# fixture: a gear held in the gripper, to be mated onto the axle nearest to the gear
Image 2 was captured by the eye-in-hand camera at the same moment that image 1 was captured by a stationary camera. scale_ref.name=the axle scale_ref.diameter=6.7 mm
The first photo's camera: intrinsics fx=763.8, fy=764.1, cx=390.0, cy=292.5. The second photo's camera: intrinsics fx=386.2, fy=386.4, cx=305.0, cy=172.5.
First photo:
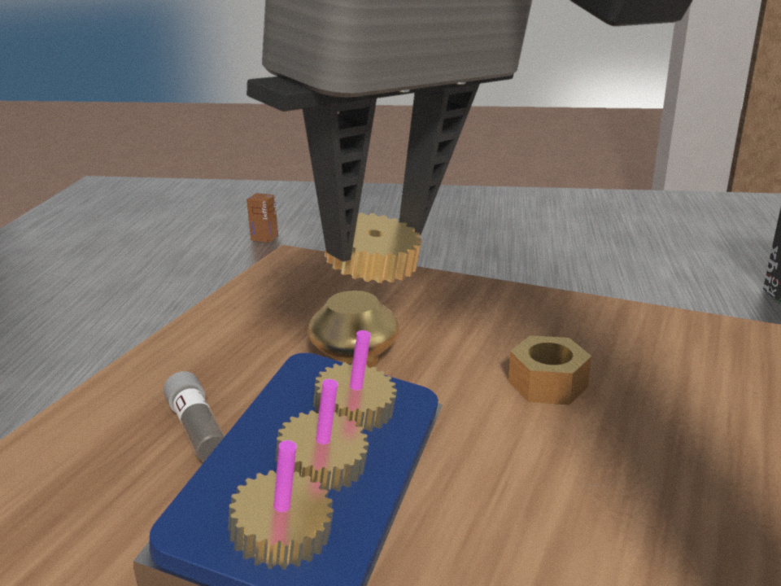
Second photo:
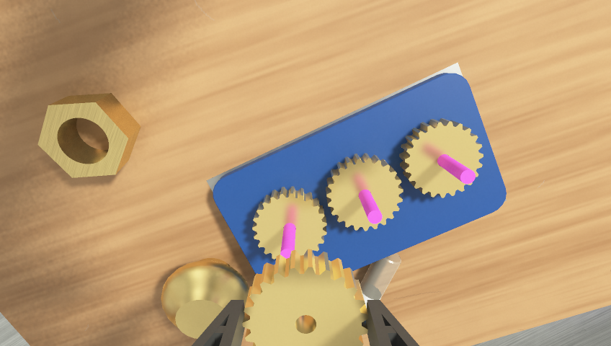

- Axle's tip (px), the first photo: (363, 334)
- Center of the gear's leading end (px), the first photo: (370, 259)
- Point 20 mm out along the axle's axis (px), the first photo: (368, 298)
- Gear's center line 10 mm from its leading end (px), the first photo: (374, 239)
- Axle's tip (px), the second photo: (287, 255)
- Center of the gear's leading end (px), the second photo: (305, 302)
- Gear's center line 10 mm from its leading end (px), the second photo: (305, 319)
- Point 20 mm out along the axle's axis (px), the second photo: (285, 277)
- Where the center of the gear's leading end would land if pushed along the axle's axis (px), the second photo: (305, 245)
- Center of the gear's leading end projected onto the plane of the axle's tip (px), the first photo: (358, 344)

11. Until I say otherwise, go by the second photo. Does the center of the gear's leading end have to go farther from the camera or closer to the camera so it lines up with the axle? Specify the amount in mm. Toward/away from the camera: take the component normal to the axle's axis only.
Farther, 5.4 mm

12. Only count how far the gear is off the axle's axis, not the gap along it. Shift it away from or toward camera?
Away

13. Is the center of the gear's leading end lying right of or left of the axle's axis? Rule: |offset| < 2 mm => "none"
Right

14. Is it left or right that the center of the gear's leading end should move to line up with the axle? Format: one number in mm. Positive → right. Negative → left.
-8.3

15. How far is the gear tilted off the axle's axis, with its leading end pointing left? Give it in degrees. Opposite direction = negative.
0
